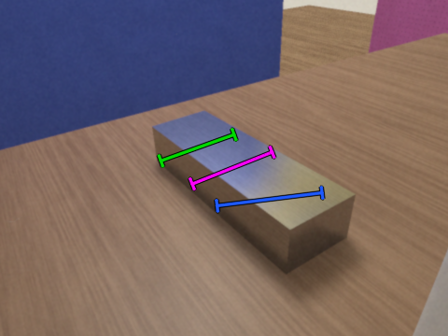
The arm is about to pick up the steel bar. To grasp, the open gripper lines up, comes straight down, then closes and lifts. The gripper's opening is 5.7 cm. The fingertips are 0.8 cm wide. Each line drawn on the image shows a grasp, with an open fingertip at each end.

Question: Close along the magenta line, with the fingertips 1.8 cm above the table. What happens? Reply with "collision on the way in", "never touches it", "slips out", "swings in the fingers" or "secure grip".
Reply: secure grip
